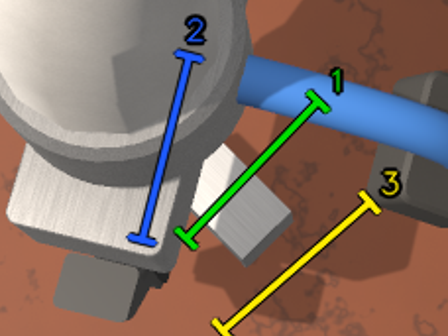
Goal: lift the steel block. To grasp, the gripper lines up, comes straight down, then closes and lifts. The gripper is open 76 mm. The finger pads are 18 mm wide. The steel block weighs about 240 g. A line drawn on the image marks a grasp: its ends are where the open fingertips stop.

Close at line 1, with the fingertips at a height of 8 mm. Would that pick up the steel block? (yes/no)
yes
